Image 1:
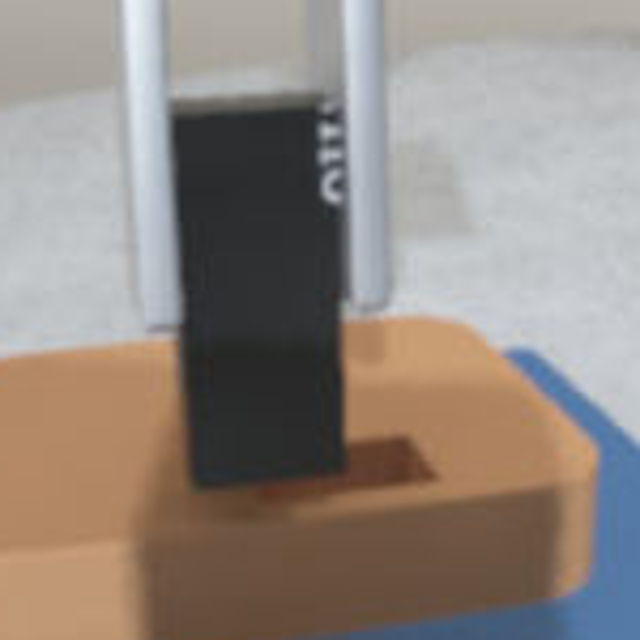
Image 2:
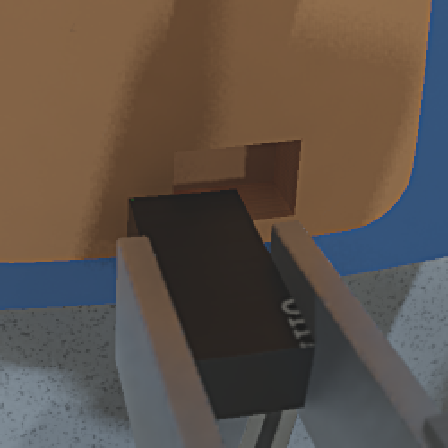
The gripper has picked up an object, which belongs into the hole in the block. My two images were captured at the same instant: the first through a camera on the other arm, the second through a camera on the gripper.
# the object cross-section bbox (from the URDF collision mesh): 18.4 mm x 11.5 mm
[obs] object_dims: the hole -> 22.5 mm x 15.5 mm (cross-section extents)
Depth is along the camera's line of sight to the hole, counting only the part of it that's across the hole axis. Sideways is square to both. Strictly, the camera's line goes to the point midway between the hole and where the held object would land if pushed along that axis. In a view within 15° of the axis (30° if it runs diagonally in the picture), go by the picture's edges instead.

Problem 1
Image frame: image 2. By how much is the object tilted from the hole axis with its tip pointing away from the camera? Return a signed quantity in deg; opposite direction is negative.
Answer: 0
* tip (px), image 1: (262, 464)
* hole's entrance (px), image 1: (338, 467)
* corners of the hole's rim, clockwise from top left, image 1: (240, 453), (408, 434), (442, 481), (261, 504)
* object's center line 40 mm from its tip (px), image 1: (247, 132)
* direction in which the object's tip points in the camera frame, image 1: [-0.01, 0.92, 0.38]
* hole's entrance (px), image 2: (236, 185)
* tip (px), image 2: (181, 222)
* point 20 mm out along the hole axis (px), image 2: (268, 246)
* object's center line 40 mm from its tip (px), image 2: (236, 371)
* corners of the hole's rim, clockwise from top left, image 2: (174, 152), (301, 139), (294, 215), (171, 229)
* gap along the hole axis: 3.5 mm
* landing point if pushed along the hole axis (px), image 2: (177, 211)
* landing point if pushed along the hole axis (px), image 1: (264, 491)
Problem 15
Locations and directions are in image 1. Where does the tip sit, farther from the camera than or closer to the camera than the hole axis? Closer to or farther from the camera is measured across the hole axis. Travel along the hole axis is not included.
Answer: closer
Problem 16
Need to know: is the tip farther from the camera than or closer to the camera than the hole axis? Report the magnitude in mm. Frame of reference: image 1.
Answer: closer, 6.0 mm
